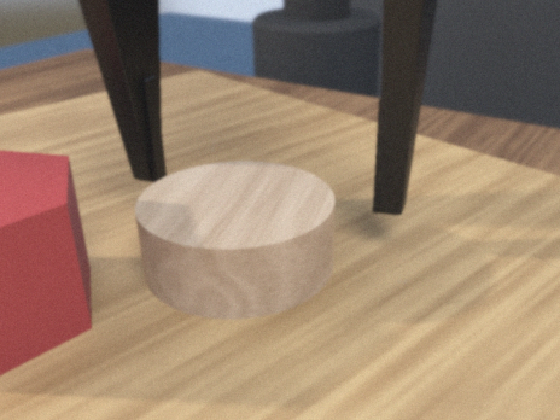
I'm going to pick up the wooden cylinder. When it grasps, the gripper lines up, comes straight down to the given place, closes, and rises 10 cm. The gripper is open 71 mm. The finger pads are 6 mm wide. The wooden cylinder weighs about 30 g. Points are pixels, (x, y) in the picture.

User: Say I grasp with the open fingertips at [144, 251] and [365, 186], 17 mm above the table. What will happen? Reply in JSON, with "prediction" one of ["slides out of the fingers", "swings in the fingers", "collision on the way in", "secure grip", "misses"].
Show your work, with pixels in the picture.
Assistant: Way in: clear.
The fingers overlap it by 4 mm from their tips.
Width at the pads: 54 mm
Once gripped, the pads press on it about 10° from head-on.
Weight: about 30 g
Center of mass: [237, 231], 6 mm horizontally from the middle of where it's gripped
The pads can hold that.
Answer: {"prediction": "secure grip"}
